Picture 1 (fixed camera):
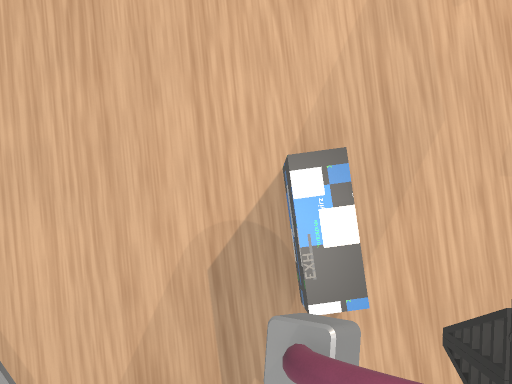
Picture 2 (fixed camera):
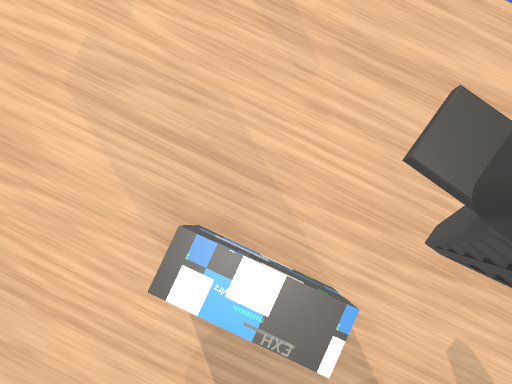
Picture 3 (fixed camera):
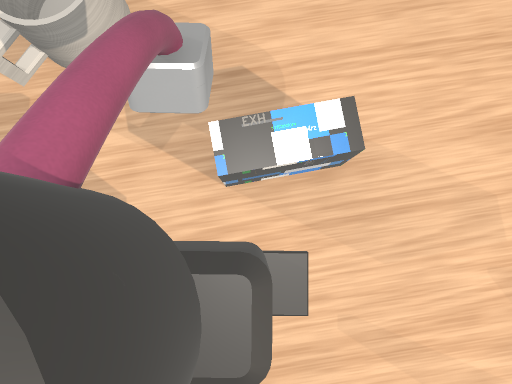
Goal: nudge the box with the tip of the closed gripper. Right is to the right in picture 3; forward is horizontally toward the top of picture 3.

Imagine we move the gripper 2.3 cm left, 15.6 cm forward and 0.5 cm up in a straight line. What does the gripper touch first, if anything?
Nothing
